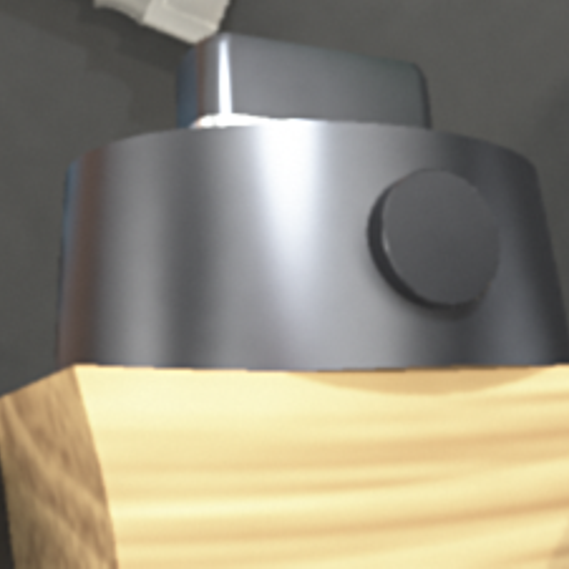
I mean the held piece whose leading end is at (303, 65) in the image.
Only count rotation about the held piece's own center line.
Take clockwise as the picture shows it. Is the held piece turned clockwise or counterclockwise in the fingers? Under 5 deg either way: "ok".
clockwise
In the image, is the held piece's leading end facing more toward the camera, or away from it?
away
